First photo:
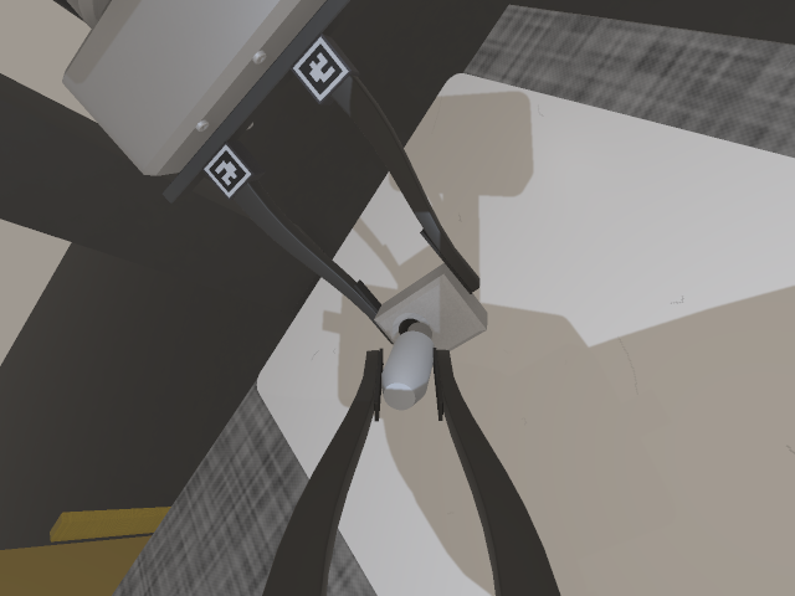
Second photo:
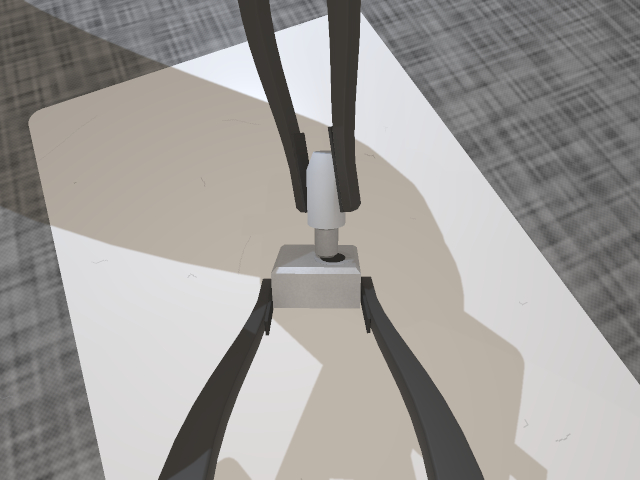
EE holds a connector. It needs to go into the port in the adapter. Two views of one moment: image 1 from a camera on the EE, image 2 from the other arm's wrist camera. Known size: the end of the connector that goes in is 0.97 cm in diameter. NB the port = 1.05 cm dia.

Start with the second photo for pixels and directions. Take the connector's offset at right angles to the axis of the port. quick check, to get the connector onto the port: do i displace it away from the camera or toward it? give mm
toward the camera, 2.3 mm
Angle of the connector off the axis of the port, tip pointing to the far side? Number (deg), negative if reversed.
0.0
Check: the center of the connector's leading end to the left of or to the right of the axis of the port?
left
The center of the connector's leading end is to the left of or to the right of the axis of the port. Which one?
left
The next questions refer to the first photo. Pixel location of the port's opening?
(411, 330)
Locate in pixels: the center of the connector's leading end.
(420, 331)
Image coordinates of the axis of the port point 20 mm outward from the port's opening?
(402, 356)
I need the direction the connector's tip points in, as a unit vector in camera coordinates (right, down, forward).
[0.19, -0.37, 0.91]
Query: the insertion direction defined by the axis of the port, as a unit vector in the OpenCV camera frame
[0.19, -0.37, 0.91]
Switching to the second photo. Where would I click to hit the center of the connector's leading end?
(326, 254)
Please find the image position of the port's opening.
(332, 257)
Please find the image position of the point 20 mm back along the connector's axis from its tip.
(326, 208)
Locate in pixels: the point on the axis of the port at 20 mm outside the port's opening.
(332, 210)
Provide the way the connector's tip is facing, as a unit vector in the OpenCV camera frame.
[0.01, 0.95, 0.32]
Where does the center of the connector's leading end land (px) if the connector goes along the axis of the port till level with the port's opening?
(326, 255)
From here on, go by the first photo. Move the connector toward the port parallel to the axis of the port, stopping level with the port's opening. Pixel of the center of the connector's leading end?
(420, 331)
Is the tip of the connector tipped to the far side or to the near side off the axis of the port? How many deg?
0.0°
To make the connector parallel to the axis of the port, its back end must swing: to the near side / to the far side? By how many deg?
0.0°
